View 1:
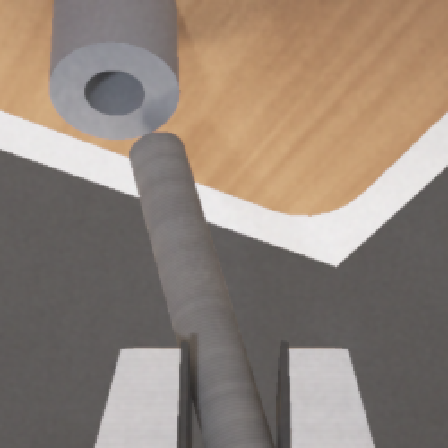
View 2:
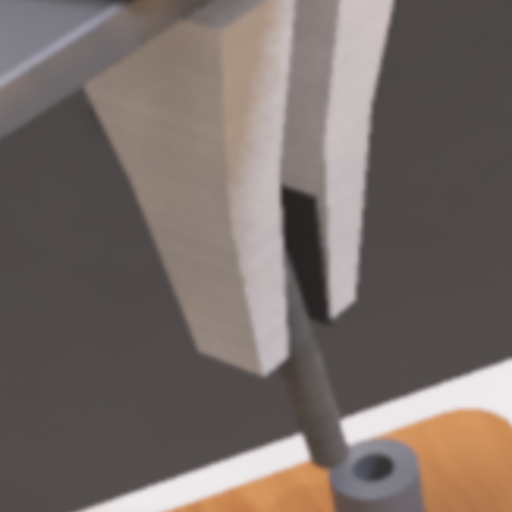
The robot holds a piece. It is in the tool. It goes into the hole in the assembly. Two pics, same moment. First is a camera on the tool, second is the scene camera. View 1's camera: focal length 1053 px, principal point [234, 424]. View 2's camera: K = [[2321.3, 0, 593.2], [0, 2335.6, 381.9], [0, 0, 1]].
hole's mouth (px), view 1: [114, 93]
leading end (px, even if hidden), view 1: [155, 149]
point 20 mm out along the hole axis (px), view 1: [112, 266]
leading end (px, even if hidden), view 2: [330, 454]
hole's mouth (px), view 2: [373, 467]
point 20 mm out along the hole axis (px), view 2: [356, 350]
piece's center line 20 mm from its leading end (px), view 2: [297, 356]
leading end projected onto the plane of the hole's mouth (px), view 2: [332, 473]
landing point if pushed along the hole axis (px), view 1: [155, 123]

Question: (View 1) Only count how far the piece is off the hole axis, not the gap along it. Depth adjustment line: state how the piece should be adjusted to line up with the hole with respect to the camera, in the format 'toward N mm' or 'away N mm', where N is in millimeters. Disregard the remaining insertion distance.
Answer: toward 3.8 mm

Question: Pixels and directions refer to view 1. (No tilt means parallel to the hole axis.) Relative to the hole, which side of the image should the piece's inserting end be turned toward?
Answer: Right

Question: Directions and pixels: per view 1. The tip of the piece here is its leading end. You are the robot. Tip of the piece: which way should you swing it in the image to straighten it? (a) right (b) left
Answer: a

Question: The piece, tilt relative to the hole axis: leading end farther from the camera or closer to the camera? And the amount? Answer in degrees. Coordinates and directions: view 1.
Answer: farther, 3.0 degrees

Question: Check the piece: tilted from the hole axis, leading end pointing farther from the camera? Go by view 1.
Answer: yes

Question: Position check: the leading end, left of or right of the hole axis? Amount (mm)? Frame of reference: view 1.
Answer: right, 3.8 mm

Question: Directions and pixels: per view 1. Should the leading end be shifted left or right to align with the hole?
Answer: left

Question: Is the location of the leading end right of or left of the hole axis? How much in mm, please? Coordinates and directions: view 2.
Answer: left, 5.4 mm

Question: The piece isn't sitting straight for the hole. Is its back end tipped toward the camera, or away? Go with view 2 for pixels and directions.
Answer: Toward

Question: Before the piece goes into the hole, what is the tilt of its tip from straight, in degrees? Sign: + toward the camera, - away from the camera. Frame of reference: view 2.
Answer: -9.7°

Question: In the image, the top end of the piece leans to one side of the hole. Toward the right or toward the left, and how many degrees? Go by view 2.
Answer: Toward the left, 6.0°
